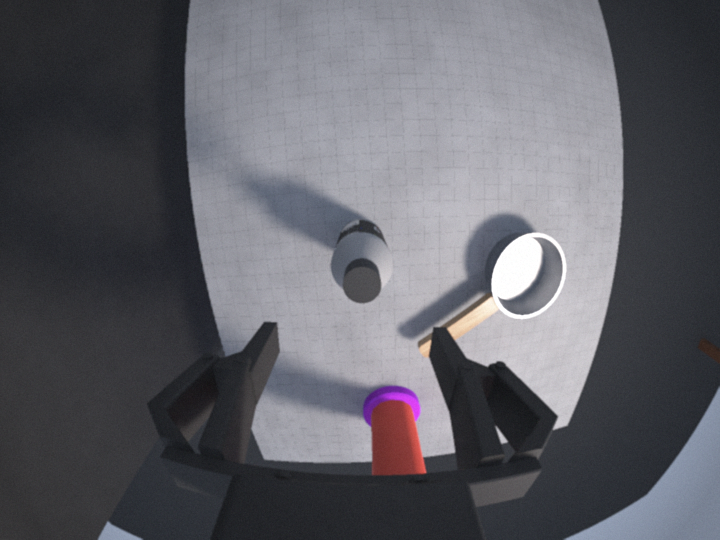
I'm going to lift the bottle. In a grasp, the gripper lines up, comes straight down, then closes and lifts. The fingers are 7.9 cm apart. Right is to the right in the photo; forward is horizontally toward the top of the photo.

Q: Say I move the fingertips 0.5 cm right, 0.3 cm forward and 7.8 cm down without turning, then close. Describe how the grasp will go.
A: It's held firmly, and lifts cleanly.

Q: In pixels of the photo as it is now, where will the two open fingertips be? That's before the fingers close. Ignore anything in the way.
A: (309, 281) and (415, 284)
